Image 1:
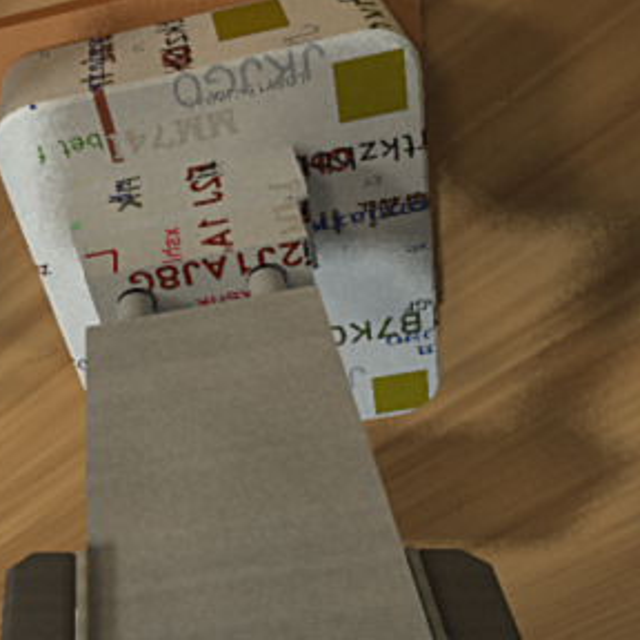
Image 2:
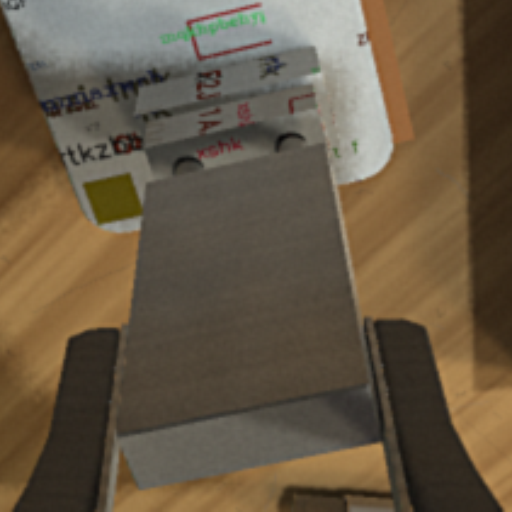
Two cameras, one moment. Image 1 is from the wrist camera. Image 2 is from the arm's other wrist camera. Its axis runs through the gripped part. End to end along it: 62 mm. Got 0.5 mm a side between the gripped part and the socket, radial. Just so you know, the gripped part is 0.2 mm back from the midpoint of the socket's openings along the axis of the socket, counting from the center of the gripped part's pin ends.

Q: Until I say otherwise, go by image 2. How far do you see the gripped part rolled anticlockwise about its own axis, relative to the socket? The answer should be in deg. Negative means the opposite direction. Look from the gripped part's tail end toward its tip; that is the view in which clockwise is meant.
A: 0

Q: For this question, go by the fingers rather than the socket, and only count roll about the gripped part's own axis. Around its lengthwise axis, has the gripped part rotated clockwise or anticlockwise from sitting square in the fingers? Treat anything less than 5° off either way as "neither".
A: Anticlockwise

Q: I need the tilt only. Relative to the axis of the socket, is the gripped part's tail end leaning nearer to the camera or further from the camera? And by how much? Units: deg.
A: 0°
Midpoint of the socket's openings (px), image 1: (202, 290)
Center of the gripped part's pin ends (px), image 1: (199, 290)
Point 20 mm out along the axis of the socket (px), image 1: (219, 396)
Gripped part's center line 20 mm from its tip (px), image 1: (216, 396)
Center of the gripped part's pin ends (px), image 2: (241, 158)
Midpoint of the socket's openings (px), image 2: (239, 157)
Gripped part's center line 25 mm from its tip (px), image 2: (244, 247)
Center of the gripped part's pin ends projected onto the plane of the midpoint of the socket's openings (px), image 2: (241, 158)
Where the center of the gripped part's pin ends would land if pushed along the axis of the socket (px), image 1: (199, 289)
